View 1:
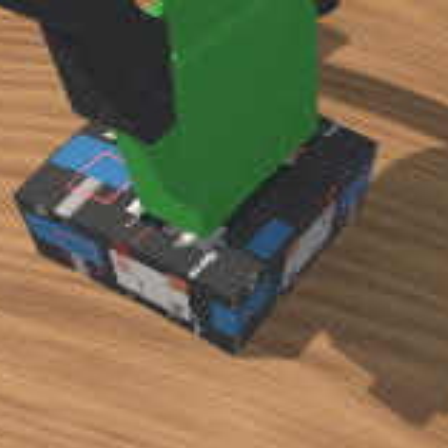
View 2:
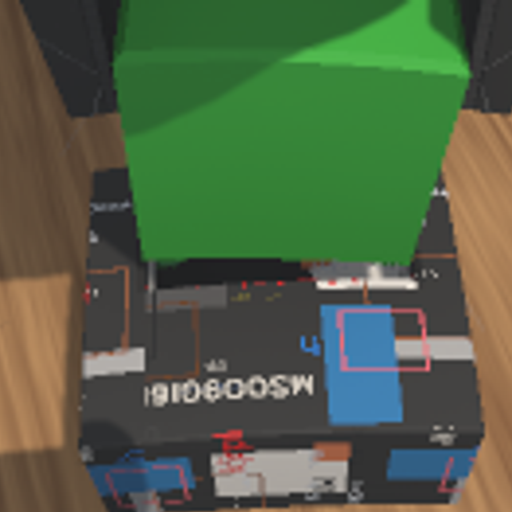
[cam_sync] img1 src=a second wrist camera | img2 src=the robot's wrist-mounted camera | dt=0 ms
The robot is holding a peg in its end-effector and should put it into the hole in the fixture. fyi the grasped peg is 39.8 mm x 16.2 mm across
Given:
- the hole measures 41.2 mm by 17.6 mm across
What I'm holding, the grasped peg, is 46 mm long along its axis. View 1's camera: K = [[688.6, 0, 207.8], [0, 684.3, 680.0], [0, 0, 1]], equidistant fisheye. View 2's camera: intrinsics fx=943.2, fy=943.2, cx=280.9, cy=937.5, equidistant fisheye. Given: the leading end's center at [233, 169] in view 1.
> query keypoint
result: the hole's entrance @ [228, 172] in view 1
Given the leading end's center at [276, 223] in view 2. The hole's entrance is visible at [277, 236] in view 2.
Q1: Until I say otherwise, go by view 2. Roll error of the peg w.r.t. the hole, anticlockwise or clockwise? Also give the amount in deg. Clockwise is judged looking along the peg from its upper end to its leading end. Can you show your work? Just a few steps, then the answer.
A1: Across its leading end, its midline runs from [154, 224] to [398, 229]
Matched to the hole, that would run from [154, 228] to [397, 225]
So it's rolled about 2° clockwise
Answer: 2° clockwise

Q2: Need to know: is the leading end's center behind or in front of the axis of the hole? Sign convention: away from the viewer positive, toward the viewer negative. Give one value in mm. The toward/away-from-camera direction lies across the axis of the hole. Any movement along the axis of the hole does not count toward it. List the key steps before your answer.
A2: View 2: leading end at [276, 223], hole at [277, 236]
View 1: leading end at [233, 169], hole at [228, 172]
Let g be the gap along the axis, d the offset away from view 2's camera, and s the offset to the right in view 2
s ≈ 0.0 mm
In view 2 it looks 2.2 mm out along the axis: 0.66 g + 0.75 d = 2.2
In view 1 it looks 0.7 mm out along the axis: 0.68 g - 0.43 d - 0.6 s = 0.7
Solving: g = 1.9 mm, d = 1.3 mm
Answer: 1.3

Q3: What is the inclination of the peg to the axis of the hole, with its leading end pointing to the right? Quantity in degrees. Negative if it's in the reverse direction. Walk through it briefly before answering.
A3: Leading end at [276, 223]
30 mm back along its center line: [286, 97]
If it were straight, that would be at [271, 85]
The difference has a component of 13.9 px to the right
At about 7.91 px/mm, that's 13.9 / 7.91 = 1.8 mm
Its upper end leans asin(1.8 / 30) = 3° that way, so its leading end points to the left
Answer: -3

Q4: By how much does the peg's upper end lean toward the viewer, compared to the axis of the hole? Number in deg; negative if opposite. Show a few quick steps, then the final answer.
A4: If it were straight, the peg would be seen about 42° from end-on
It's seen about 37° from end-on
Its upper end leans 42 - 37 = 5° toward the viewer, so its leading end points away from the viewer
Answer: 5

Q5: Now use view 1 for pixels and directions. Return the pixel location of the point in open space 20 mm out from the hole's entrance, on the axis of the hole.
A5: [227, 108]

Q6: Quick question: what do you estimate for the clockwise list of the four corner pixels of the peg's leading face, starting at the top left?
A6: [152, 212], [258, 112], [310, 133], [205, 237]

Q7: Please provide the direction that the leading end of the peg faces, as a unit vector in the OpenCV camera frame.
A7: [0.13, 0.01, 0.99]

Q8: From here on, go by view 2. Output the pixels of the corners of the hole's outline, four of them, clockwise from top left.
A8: [145, 208], [404, 197], [416, 275], [143, 287]

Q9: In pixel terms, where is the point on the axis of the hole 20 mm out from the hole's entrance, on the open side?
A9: [274, 150]

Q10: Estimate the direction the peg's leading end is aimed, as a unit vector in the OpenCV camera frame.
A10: [-0.04, -0.11, 0.99]

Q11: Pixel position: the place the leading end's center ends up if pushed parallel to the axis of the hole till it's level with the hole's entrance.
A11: [276, 230]

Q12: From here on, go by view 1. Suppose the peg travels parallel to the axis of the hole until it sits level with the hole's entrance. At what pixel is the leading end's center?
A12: [233, 175]
